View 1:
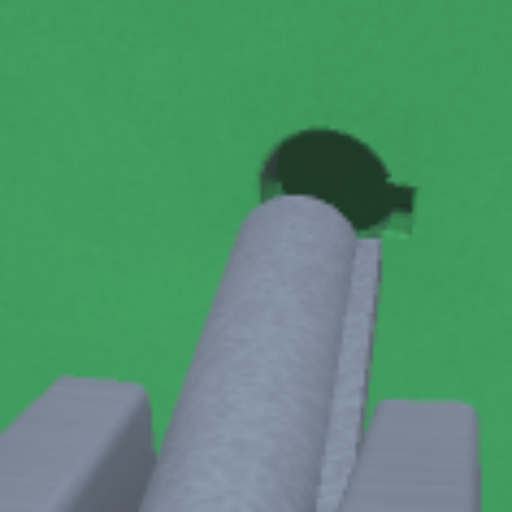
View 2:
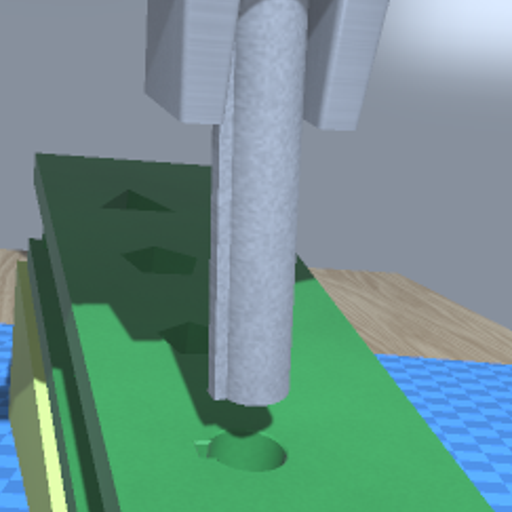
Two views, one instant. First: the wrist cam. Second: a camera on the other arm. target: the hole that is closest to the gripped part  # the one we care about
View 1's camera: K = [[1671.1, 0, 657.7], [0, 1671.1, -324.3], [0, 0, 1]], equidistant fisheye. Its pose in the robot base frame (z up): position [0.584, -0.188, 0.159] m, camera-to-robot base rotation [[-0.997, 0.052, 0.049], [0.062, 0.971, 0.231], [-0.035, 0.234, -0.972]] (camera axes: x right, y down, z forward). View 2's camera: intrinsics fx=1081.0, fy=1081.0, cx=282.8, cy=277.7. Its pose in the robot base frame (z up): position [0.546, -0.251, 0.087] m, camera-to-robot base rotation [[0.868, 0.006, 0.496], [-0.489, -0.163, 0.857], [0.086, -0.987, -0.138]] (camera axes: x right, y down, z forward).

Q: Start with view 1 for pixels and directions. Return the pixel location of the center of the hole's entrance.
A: (324, 197)
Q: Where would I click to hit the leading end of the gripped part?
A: (298, 254)
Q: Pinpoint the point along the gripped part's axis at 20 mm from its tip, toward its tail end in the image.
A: (272, 354)
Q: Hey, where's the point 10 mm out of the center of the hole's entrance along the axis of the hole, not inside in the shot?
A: (300, 235)
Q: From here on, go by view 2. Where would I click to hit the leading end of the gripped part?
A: (254, 388)
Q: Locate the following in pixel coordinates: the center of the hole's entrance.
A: (247, 449)
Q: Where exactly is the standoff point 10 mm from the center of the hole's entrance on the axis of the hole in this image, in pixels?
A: (257, 389)
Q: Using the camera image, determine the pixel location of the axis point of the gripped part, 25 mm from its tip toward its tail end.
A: (260, 228)
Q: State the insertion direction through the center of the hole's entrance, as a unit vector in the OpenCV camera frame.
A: [-0.15, 0.92, 0.36]
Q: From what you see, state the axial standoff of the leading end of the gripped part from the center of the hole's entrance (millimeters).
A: 9
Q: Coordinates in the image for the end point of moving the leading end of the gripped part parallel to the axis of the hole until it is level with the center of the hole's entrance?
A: (245, 441)
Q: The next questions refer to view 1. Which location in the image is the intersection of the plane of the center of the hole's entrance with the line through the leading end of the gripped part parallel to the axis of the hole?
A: (319, 220)
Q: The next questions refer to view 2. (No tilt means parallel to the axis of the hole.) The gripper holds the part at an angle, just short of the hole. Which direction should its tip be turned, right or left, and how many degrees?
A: Left, 6 degrees
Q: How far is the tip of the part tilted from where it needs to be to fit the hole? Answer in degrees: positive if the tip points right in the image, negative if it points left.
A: +6°
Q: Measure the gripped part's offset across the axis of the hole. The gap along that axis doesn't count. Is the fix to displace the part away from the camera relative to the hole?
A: No
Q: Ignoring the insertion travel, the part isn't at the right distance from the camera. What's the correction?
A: Bring it closer to the camera.
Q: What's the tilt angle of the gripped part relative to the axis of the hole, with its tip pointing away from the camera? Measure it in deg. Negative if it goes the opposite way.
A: 2
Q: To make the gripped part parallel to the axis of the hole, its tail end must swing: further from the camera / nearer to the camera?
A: further
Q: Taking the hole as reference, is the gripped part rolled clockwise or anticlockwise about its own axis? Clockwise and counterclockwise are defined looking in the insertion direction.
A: anticlockwise
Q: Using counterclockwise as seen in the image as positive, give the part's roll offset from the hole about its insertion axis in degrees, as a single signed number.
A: 9
